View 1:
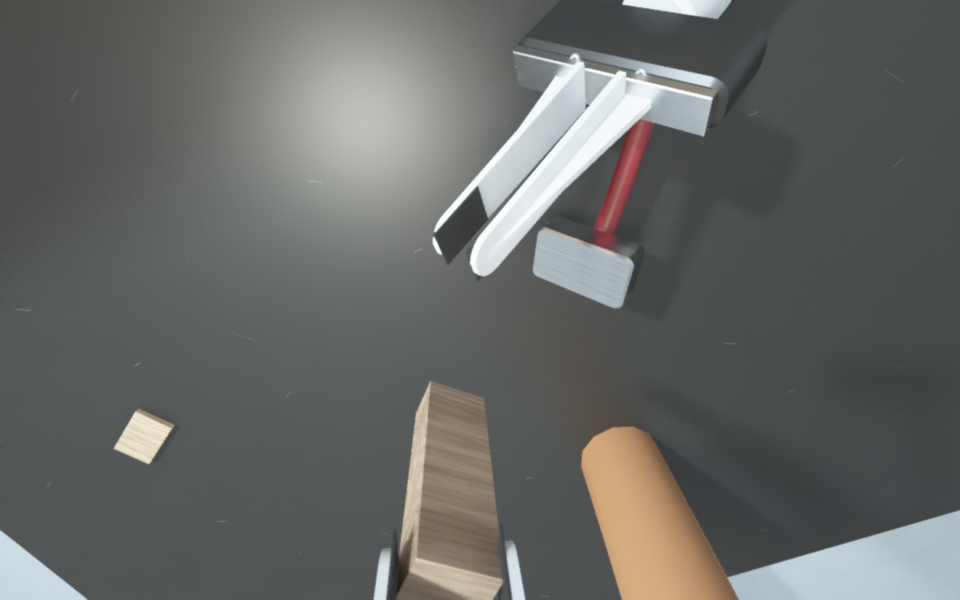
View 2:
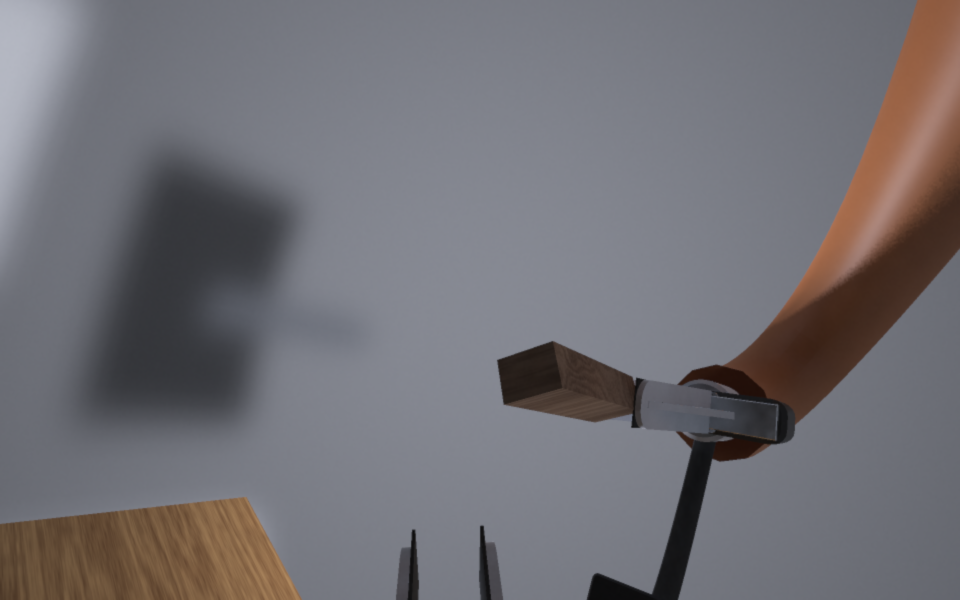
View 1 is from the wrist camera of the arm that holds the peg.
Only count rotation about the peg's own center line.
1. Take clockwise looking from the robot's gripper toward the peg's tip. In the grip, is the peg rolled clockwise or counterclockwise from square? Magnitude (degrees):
Clockwise, 22.5 degrees

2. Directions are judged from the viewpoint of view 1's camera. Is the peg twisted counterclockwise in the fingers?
No

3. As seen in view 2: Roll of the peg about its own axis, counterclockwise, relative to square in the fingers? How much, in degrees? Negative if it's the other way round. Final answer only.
+22.5
